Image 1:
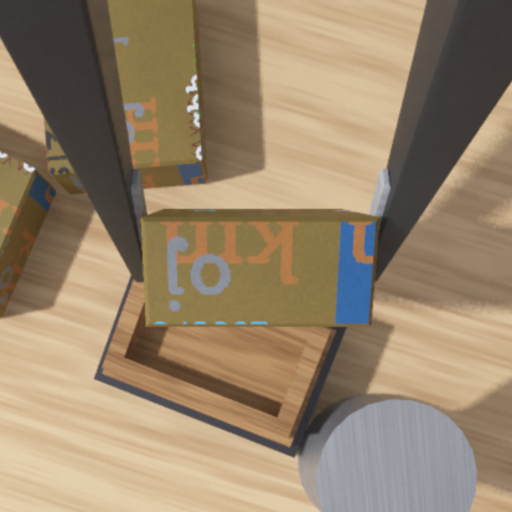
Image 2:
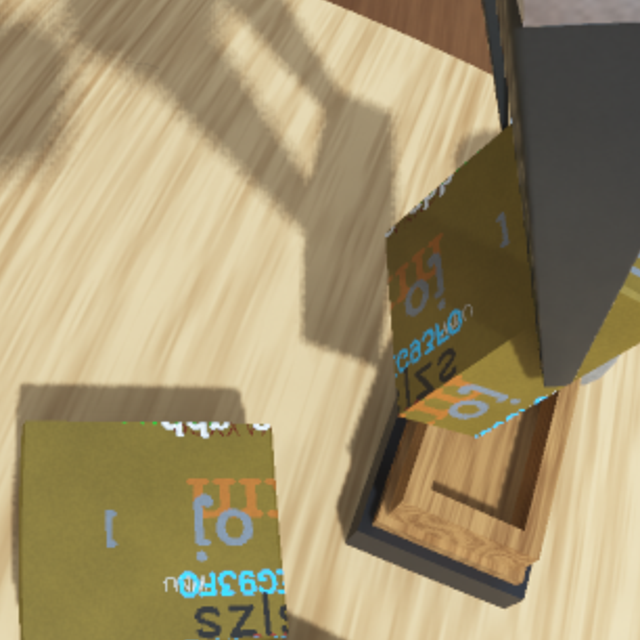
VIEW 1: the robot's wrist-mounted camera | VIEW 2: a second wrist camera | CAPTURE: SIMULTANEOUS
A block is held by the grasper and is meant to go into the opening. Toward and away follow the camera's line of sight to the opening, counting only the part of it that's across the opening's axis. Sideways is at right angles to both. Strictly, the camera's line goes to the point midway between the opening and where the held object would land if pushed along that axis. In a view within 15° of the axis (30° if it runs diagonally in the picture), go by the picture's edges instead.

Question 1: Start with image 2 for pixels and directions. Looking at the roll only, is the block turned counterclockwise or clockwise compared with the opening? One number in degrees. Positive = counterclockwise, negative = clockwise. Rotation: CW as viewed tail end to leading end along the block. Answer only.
21
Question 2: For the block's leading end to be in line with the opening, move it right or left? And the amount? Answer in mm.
right, 26.2 mm
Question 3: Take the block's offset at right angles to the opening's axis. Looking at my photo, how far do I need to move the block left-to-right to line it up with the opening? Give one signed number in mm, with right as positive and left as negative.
+26.2 mm
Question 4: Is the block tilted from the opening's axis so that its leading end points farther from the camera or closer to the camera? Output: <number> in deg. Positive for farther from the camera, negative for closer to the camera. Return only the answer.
-14
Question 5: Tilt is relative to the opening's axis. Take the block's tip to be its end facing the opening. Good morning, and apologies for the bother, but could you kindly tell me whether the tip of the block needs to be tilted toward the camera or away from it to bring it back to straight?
Away
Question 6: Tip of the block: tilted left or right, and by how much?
Left by 11°
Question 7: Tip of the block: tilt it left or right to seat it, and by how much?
Right by 11°
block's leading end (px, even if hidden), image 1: [252, 250]
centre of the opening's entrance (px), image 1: [215, 349]
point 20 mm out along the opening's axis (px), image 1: [209, 343]
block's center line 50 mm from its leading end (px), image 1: [258, 271]
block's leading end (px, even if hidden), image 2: [427, 334]
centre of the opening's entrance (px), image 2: [503, 420]
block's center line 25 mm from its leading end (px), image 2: [505, 276]
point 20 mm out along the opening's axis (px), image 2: [543, 385]
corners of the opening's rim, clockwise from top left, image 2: [484, 320], [566, 362], [524, 531], [430, 489]
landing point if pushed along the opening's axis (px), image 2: [402, 366]
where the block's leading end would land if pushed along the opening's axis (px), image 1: [253, 262]
